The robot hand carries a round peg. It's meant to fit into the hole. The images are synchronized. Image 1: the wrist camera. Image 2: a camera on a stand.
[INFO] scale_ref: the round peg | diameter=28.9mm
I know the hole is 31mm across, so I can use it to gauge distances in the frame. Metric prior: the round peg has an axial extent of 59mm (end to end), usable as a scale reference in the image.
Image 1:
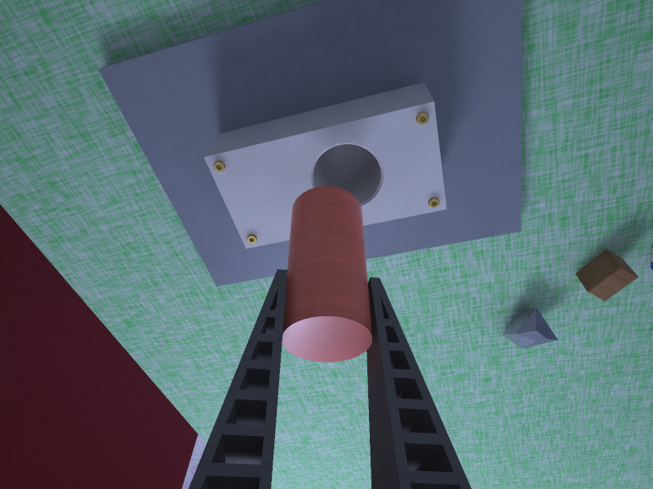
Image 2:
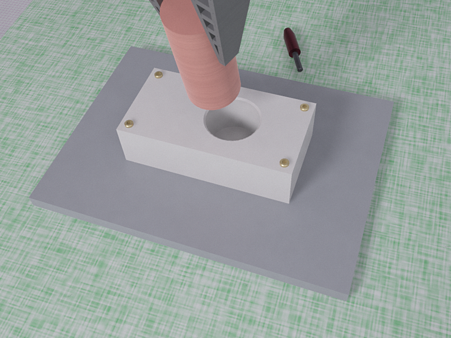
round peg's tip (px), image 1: (326, 213)
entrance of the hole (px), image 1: (347, 177)
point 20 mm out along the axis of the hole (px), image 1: (347, 199)
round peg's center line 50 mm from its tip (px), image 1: (327, 315)
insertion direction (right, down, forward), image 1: [0.04, -0.59, 0.81]
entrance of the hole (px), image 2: (232, 118)
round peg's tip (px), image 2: (213, 86)
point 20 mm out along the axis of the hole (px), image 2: (231, 93)
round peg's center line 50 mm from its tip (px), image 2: (196, 22)
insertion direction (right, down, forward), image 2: [0.05, 0.59, 0.81]
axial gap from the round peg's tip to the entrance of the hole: 24 mm
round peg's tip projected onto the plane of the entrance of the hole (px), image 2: (216, 117)
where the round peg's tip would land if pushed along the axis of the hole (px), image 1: (328, 185)
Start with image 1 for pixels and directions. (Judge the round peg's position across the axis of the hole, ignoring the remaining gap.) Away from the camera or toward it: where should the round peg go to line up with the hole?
Toward it
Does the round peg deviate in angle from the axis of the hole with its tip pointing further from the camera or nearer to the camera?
nearer
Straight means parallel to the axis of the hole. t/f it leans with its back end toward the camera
false
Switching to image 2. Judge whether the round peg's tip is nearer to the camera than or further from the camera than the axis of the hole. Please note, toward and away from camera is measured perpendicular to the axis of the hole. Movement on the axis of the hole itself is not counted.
further
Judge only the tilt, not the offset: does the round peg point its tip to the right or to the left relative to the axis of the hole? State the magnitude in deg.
right, 5 deg
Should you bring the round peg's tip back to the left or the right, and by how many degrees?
The left, 5°
